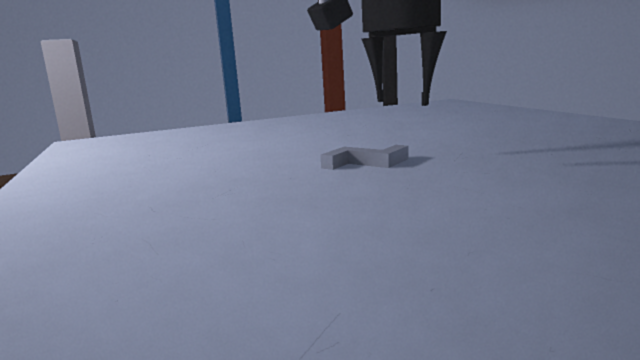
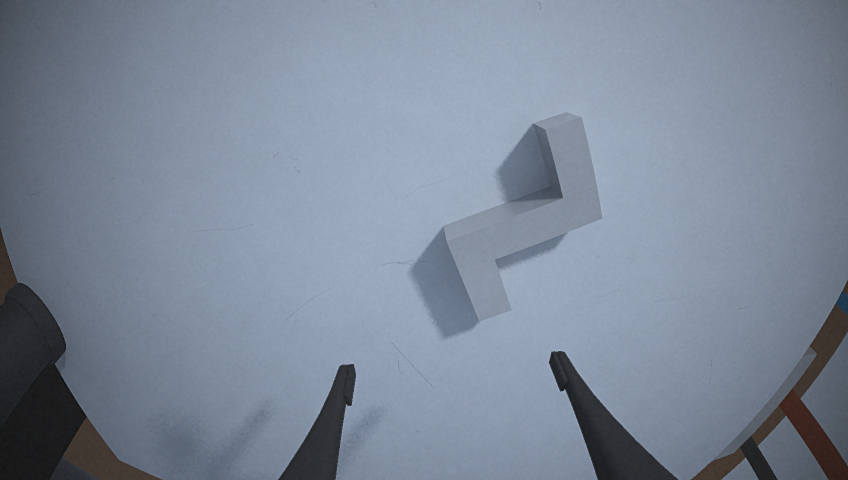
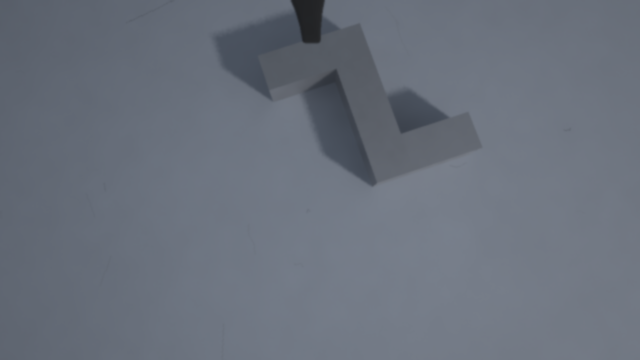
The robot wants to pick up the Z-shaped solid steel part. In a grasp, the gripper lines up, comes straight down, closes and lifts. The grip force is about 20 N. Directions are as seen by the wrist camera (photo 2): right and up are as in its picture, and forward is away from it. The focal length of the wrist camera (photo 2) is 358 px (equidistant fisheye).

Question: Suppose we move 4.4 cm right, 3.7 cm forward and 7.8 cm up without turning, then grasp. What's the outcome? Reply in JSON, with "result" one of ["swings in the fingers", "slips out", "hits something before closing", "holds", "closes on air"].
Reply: {"result": "swings in the fingers"}
